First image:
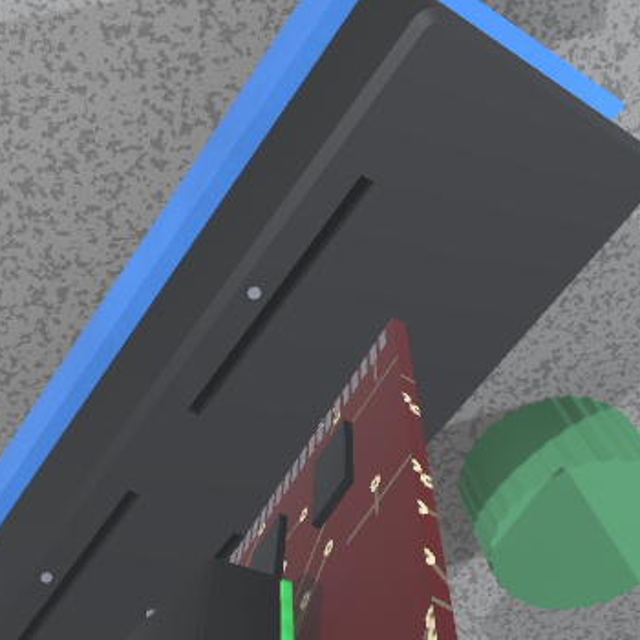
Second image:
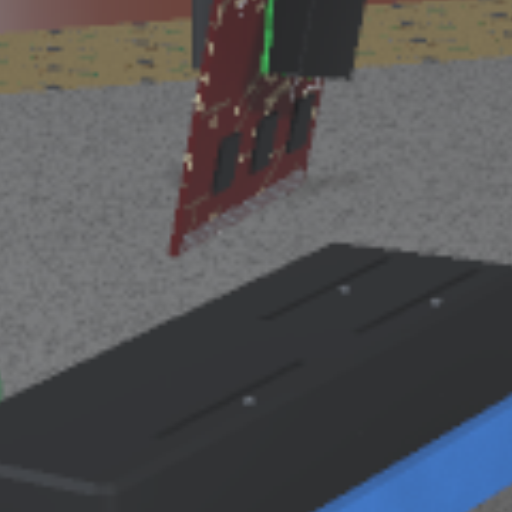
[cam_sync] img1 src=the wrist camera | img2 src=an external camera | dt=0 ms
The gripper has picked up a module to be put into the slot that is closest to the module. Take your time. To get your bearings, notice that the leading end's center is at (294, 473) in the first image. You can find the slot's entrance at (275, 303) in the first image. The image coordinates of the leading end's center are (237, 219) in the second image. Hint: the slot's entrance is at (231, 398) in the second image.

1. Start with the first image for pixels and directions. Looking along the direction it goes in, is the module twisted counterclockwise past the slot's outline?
Yes.
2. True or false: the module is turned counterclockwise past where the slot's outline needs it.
True
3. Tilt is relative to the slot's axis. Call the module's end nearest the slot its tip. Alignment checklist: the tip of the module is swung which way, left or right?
right
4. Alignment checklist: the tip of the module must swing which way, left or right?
left
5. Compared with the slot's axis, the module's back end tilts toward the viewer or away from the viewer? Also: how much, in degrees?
toward, 10.6°
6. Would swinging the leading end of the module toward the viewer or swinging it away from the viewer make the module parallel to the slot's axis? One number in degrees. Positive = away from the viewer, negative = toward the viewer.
-10.6
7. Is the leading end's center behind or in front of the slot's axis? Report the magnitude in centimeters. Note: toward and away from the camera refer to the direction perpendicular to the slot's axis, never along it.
behind, 0.3 cm
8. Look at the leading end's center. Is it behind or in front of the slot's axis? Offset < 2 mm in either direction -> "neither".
behind
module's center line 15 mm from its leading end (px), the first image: (287, 557)
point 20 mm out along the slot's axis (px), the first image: (295, 380)
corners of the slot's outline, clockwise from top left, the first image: (361, 174), (374, 182), (199, 416), (186, 410)
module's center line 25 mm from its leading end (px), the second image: (261, 93)
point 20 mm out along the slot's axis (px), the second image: (227, 297)
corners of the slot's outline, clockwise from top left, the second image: (150, 436), (296, 360), (307, 362), (161, 438)
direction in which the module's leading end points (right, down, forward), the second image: [-0.10, 0.84, 0.53]
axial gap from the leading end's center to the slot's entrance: 3.4 cm
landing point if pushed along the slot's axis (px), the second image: (244, 392)
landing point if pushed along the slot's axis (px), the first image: (260, 321)
